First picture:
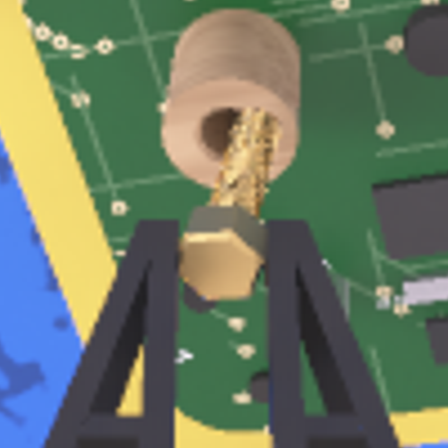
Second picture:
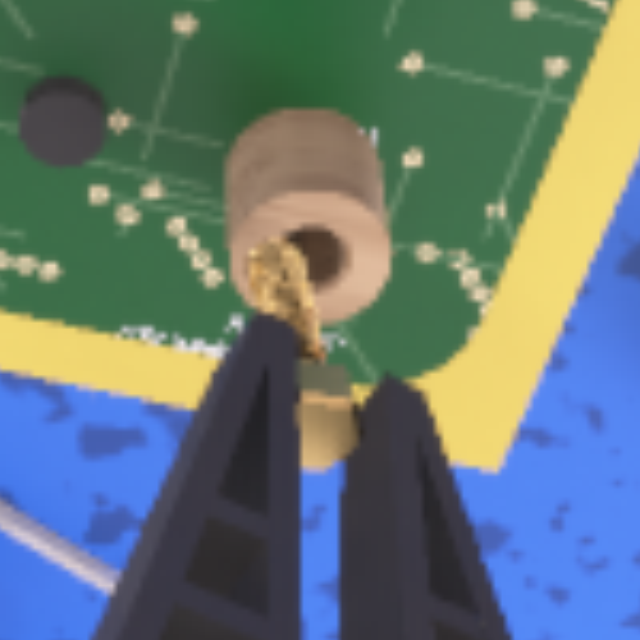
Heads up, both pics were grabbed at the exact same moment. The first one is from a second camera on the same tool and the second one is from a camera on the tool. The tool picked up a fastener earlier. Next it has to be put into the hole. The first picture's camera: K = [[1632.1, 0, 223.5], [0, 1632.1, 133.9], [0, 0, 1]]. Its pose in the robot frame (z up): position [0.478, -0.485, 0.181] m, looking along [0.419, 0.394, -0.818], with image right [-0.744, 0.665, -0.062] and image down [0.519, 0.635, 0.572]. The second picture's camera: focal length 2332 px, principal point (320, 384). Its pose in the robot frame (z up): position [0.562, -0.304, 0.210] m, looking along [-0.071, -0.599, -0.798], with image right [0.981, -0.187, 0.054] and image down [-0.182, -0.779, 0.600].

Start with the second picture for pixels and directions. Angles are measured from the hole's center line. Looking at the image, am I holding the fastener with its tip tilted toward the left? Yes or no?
Yes

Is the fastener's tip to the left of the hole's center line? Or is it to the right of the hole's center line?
left

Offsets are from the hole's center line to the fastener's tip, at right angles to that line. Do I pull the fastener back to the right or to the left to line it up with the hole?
right

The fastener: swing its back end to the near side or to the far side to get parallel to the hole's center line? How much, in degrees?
near side, 4°
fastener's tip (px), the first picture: (257, 127)
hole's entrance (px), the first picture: (229, 135)
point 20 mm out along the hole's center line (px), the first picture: (217, 257)
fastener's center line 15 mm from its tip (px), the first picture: (232, 215)
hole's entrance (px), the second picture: (310, 259)
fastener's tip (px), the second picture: (273, 261)
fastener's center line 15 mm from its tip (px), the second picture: (298, 370)
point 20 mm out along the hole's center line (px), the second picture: (323, 398)
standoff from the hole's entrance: 0.4 mm
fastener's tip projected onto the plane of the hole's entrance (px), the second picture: (273, 258)
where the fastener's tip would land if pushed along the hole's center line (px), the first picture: (257, 125)
